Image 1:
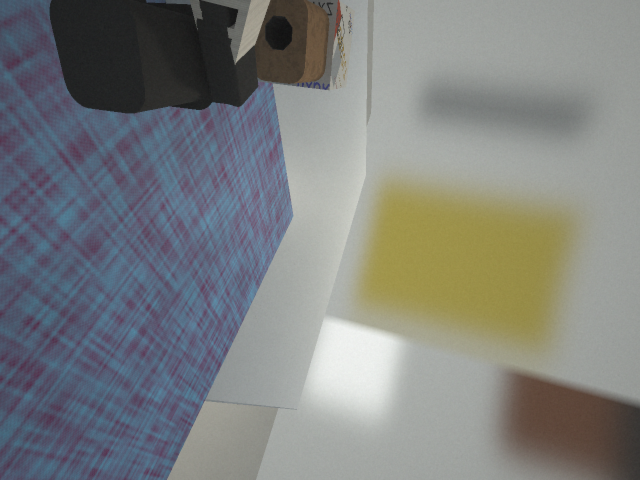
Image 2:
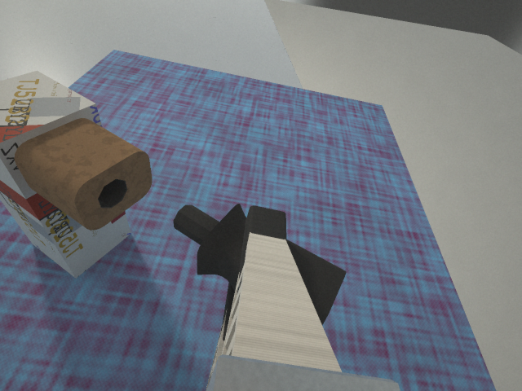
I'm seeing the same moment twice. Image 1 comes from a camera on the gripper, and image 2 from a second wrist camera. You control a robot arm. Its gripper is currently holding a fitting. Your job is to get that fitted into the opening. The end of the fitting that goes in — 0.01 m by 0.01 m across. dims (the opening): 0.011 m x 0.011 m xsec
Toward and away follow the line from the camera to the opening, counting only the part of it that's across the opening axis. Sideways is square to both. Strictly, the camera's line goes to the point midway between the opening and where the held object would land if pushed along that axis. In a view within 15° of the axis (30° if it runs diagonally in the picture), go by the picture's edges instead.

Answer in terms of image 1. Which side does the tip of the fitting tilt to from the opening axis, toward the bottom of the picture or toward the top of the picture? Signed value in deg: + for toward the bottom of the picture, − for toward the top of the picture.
0
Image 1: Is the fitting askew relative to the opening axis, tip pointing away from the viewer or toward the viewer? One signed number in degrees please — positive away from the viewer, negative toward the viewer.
0
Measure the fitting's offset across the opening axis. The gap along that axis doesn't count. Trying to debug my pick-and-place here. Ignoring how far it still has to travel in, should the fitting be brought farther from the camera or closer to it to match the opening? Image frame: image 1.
Closer
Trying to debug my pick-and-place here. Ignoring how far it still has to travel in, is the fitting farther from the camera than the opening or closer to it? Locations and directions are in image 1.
Farther
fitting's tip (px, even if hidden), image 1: [238, 61]
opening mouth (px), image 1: [278, 33]
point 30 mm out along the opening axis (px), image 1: [241, 25]
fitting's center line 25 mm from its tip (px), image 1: [196, 59]
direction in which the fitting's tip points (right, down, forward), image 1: [0.29, -0.42, 0.86]
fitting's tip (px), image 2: [182, 215]
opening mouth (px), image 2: [113, 194]
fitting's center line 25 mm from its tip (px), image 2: [237, 250]
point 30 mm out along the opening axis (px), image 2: [178, 236]
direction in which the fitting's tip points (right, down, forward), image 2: [-0.85, -0.47, 0.25]
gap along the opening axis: 22.1 mm
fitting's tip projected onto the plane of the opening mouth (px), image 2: [138, 188]
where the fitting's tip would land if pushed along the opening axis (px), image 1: [265, 62]
